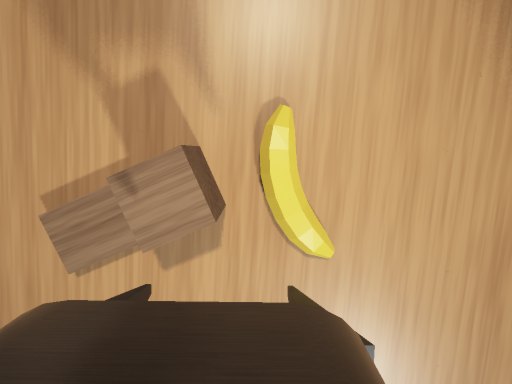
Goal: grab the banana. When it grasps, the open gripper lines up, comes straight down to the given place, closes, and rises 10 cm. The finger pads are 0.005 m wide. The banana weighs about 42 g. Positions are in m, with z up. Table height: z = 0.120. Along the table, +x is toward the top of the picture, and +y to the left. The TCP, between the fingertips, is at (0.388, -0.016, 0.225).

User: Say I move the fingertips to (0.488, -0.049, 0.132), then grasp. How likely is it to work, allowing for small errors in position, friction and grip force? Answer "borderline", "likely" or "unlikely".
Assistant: unlikely

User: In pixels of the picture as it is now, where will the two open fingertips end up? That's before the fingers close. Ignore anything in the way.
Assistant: (234, 98) and (324, 99)

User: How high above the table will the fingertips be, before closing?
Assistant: 0.012 m
